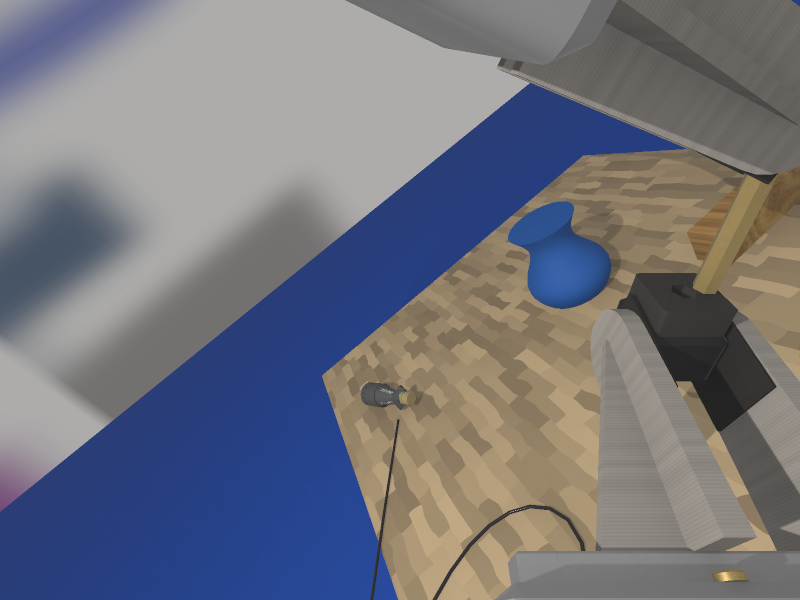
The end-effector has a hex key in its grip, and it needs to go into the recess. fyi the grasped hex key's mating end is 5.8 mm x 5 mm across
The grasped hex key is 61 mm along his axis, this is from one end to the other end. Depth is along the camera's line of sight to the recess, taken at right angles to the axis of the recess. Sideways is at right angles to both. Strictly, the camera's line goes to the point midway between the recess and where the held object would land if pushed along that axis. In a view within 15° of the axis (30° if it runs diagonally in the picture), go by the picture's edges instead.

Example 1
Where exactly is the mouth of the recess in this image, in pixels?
(684, 291)

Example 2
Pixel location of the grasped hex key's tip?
(703, 289)

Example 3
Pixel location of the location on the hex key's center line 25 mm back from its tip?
(750, 196)

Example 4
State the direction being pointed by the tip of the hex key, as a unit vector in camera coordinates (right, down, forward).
[0.00, 0.81, 0.58]

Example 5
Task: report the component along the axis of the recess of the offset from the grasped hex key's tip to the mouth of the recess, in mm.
0.7 mm

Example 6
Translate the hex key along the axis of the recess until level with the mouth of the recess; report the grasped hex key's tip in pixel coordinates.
(702, 291)
